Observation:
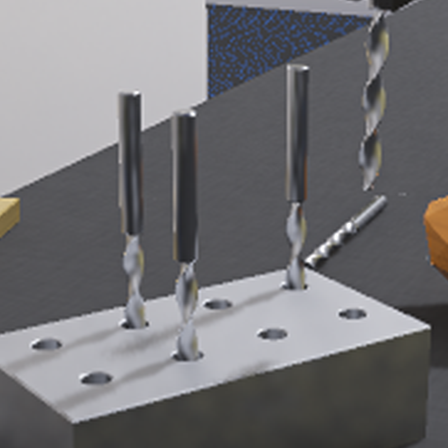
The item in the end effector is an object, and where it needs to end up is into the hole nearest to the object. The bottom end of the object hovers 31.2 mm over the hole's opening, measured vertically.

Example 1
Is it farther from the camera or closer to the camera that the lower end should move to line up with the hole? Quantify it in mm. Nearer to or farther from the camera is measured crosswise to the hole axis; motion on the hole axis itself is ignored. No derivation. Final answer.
farther, 5 mm
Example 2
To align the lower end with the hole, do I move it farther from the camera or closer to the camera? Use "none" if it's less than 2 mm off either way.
farther
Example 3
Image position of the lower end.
(368, 187)
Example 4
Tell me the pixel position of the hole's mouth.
(352, 313)
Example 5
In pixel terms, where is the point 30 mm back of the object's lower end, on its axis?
(376, 50)
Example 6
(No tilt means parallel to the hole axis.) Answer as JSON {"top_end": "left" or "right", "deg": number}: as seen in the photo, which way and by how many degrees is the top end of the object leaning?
{"top_end": "right", "deg": 2}
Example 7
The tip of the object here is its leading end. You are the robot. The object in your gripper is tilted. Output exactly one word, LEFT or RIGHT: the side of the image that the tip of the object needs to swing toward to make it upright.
RIGHT
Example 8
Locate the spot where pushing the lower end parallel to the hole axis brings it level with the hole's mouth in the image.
(364, 321)
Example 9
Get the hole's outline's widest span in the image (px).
29 px
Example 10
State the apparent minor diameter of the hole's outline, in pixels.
10 px
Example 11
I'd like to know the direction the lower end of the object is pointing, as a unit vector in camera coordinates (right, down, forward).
[-0.02, 0.92, 0.38]
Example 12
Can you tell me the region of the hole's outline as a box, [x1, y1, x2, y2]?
[337, 308, 366, 318]
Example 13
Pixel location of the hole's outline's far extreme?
(352, 308)
